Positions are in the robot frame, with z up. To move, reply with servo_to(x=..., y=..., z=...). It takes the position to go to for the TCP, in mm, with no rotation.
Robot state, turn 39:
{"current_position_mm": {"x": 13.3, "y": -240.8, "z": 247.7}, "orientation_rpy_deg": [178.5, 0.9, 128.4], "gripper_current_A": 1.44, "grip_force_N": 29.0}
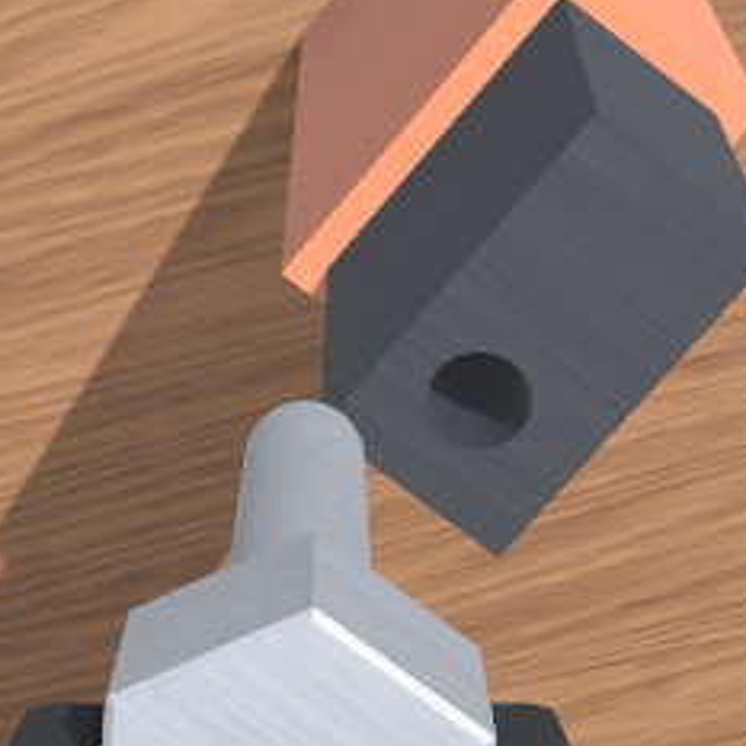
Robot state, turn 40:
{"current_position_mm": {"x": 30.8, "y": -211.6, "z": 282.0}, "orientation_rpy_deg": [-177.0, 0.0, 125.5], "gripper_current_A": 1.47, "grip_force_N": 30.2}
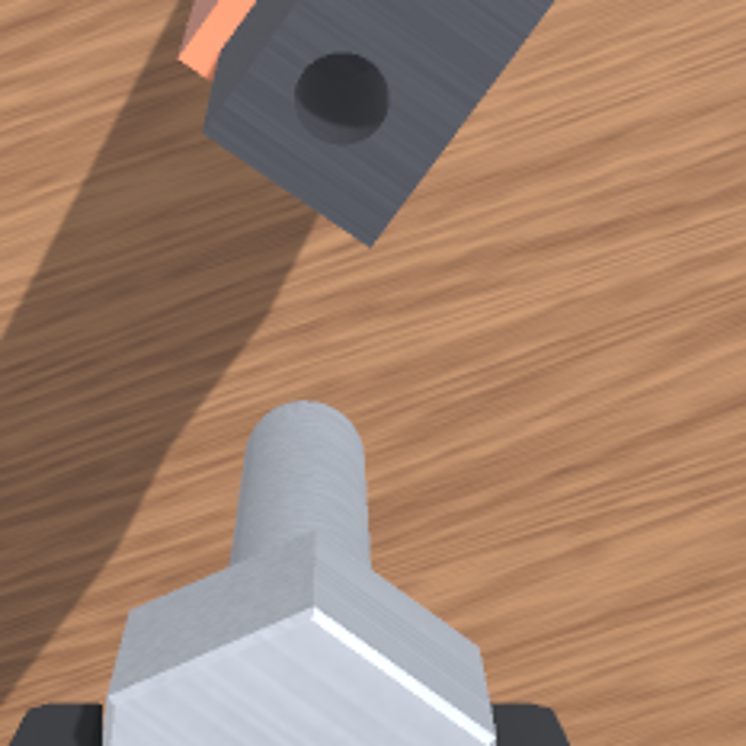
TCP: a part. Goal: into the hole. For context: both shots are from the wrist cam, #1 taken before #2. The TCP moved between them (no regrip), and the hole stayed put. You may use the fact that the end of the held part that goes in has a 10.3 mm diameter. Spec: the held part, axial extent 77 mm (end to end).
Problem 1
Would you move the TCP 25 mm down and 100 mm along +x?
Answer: servo_to(x=130.8, y=-211.6, z=257.0)
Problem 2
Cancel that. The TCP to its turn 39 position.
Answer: servo_to(x=13.3, y=-240.8, z=247.7)
